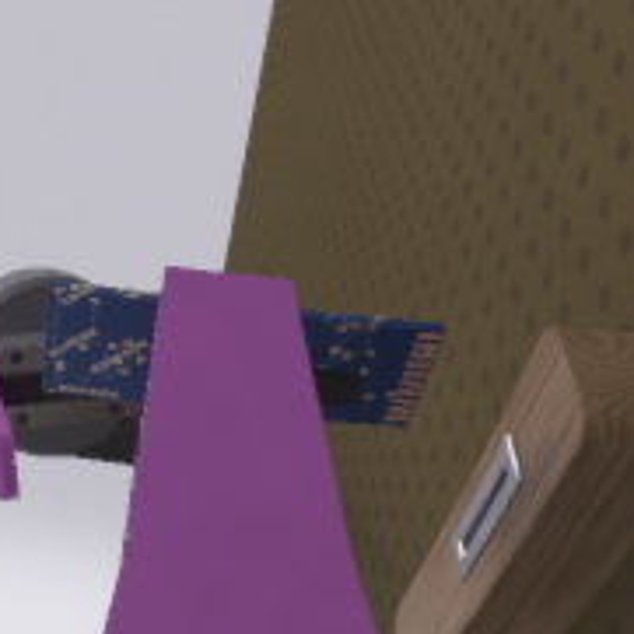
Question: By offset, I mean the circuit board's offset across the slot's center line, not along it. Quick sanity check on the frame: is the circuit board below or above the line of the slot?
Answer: Above
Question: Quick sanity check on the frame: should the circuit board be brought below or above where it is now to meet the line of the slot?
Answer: Below
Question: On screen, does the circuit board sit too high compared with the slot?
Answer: Yes
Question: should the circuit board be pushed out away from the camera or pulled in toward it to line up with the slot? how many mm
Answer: pushed out away from the camera, 12.5 mm
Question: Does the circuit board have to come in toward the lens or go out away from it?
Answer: out
